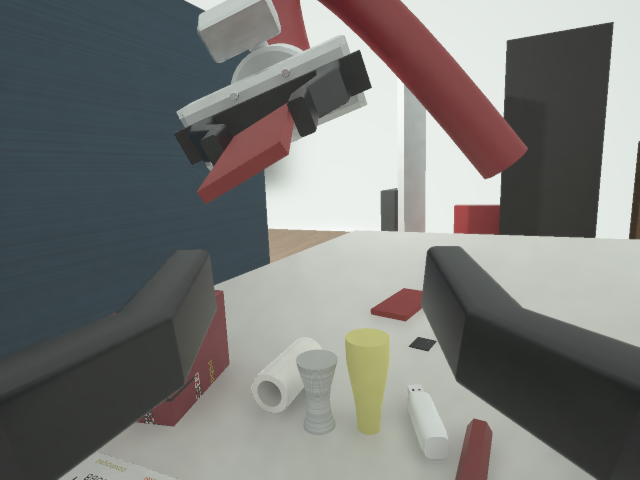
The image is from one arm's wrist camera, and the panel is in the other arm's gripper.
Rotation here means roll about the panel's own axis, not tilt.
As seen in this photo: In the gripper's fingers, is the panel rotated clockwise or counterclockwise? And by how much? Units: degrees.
counterclockwise, 8°
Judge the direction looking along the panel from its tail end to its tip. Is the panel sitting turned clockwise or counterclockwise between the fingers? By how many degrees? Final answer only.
clockwise, 8°
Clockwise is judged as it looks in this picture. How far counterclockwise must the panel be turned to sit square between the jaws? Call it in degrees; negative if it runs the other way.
-8
